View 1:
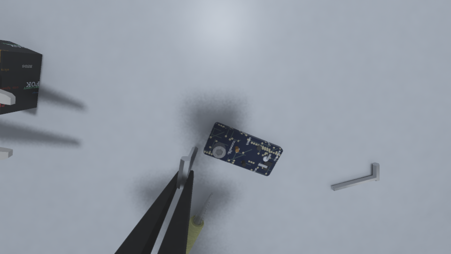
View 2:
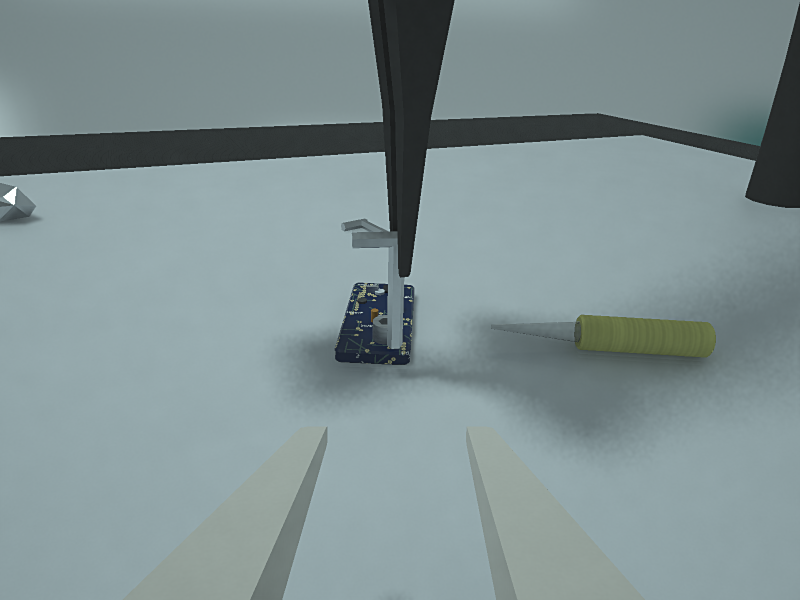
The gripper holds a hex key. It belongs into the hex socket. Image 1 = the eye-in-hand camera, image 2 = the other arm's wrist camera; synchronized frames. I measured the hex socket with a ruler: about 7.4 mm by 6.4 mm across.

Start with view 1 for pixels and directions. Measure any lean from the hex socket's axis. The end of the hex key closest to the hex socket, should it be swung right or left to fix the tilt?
It should be swung left.
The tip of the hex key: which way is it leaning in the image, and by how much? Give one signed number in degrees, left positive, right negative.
-3°
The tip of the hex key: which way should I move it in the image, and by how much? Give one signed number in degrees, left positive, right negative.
3°
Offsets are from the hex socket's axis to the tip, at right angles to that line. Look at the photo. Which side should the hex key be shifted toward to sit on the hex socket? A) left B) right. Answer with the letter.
B
